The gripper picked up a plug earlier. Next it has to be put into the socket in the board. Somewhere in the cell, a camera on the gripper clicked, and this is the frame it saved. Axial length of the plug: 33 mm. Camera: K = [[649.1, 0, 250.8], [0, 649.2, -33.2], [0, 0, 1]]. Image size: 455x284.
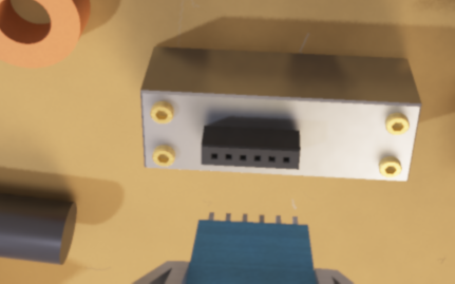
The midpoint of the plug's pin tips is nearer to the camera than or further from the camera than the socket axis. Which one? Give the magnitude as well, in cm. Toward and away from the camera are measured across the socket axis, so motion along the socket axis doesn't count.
0.32 cm nearer
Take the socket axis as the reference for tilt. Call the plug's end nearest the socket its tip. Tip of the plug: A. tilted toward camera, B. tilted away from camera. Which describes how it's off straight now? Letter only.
B
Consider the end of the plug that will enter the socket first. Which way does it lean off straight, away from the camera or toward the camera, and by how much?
Away from the camera, 20°
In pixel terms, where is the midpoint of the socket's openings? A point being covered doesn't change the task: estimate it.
(250, 158)
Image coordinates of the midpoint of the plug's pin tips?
(253, 216)
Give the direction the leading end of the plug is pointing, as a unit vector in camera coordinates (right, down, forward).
[0.02, -0.11, 0.99]
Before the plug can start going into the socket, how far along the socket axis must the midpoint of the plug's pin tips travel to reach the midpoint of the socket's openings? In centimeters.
2.09 cm
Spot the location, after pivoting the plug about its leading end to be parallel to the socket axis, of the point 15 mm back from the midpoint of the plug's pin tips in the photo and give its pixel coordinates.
(250, 278)
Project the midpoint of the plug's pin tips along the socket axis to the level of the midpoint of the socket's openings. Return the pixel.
(256, 148)
